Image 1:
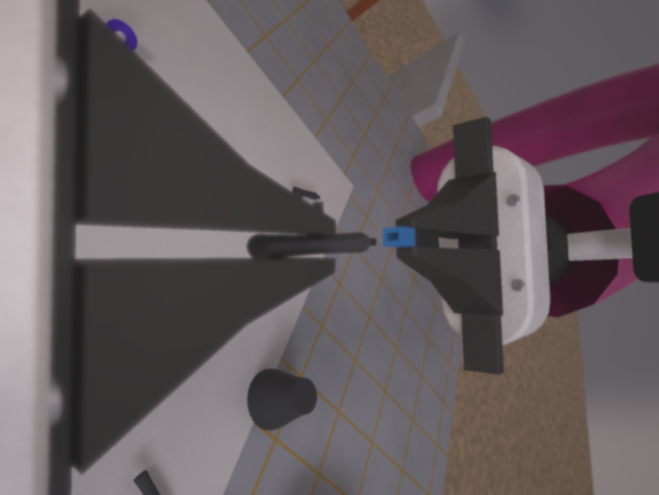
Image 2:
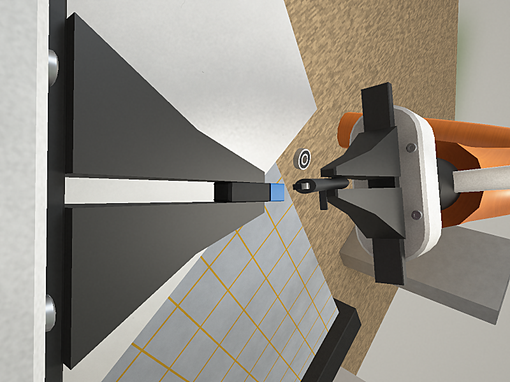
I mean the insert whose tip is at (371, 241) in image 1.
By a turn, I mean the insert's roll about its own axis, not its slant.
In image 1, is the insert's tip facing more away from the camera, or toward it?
Away
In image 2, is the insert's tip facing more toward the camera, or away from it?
Toward
